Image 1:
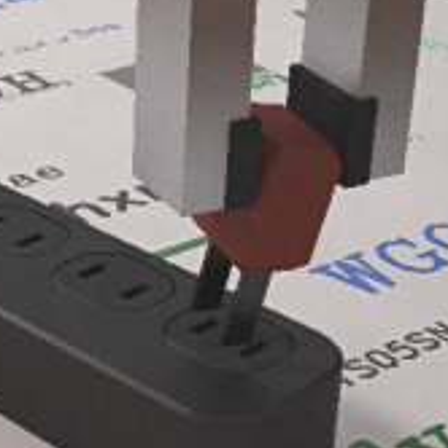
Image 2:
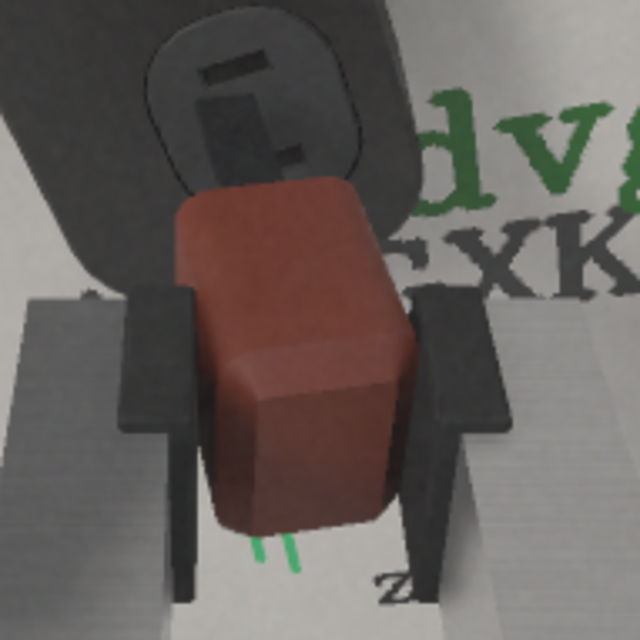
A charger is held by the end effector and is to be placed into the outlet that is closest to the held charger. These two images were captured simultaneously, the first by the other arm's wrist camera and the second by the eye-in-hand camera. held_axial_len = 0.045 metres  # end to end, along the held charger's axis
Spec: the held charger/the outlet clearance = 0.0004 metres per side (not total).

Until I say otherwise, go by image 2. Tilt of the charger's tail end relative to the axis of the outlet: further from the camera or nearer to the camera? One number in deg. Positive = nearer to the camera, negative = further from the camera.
-6

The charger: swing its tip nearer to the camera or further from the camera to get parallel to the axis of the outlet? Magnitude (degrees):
Further, 6 degrees

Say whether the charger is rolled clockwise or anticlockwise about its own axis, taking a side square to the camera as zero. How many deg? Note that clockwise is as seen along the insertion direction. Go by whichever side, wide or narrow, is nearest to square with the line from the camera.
Clockwise, 14 degrees

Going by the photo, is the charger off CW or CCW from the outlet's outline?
It's off 19° CW.

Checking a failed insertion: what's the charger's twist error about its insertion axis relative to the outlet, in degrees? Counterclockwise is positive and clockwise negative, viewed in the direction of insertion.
-19°

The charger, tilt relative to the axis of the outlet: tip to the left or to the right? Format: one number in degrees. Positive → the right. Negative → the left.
-10

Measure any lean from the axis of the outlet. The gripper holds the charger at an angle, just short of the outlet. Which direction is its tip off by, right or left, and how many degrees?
Left, 10 degrees
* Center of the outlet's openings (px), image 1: x=229, y=337
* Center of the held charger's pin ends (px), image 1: x=218, y=326
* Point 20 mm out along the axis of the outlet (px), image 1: x=235, y=249
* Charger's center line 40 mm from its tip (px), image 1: x=274, y=147
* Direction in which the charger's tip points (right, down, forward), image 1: [-0.25, 0.85, 0.46]
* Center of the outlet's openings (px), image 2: x=254, y=118
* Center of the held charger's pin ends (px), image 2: x=222, y=147
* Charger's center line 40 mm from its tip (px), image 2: x=308, y=421
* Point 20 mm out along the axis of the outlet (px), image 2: x=259, y=223
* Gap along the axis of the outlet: 3.9 mm
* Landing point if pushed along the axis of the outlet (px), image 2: x=222, y=128
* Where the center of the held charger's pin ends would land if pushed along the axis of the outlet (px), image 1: x=217, y=343
